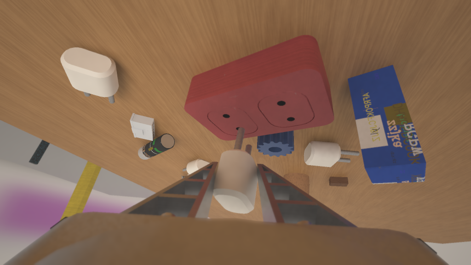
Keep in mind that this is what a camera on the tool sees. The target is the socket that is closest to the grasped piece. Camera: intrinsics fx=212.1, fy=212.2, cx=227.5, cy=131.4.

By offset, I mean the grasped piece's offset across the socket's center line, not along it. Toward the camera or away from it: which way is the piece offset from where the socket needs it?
Toward

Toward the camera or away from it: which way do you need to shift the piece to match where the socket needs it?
Away

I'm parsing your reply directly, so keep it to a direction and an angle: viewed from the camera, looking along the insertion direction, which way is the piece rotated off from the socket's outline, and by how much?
clockwise 11°

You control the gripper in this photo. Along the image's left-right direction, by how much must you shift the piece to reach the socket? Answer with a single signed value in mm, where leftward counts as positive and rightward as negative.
+10 mm

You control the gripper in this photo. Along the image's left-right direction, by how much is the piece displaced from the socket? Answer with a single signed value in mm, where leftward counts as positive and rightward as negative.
-10 mm

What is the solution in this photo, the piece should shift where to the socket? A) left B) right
A

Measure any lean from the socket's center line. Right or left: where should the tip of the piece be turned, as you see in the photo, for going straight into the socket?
left

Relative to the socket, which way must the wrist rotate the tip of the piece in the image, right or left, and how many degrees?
Left, 5 degrees

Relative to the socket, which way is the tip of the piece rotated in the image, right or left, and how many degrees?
Right, 5 degrees

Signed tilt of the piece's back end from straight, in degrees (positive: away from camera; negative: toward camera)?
-8°

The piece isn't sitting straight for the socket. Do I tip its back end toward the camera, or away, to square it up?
Away

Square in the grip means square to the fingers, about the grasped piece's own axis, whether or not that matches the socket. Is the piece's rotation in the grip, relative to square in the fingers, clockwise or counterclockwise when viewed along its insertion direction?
Counterclockwise

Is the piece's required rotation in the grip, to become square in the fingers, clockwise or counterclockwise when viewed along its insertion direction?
Clockwise
